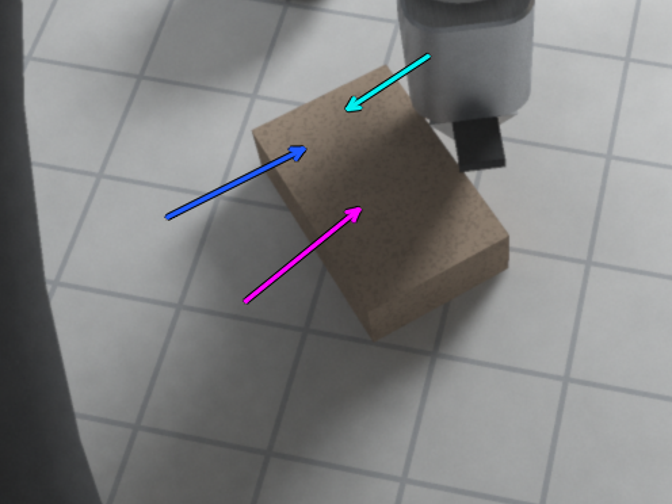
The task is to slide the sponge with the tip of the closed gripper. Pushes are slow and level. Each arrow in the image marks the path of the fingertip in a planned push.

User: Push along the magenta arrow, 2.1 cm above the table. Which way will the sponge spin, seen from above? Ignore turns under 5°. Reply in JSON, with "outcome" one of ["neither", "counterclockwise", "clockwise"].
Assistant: {"outcome": "neither"}
